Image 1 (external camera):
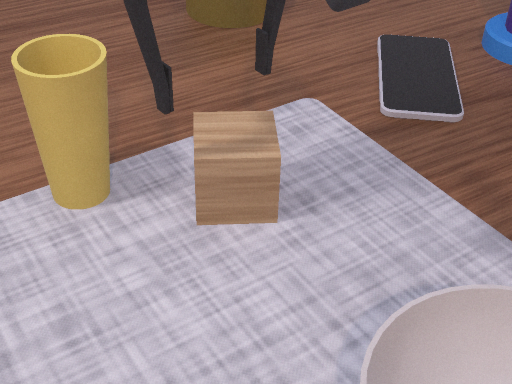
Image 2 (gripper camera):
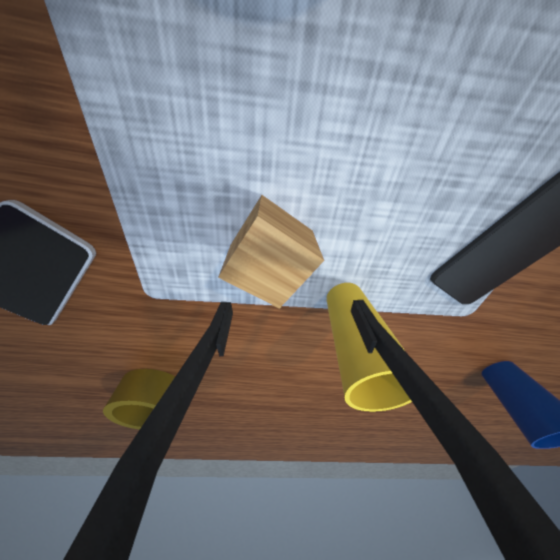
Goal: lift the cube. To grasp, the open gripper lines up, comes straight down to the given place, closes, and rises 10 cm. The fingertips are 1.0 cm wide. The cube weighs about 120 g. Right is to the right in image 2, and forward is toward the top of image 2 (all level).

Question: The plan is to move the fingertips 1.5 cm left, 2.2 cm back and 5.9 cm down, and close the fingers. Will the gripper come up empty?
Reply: Yes.

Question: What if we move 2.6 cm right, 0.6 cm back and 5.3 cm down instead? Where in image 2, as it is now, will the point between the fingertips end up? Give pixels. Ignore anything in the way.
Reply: (317, 269)

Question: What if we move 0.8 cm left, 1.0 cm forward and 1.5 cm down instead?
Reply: (278, 279)

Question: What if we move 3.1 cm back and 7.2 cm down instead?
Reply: (285, 280)

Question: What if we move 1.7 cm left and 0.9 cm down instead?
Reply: (265, 298)

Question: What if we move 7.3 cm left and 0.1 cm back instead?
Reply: (174, 309)

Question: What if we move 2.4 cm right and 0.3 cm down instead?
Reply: (330, 302)

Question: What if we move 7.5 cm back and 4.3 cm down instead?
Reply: (286, 333)

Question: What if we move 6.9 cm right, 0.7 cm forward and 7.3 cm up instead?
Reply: (523, 440)
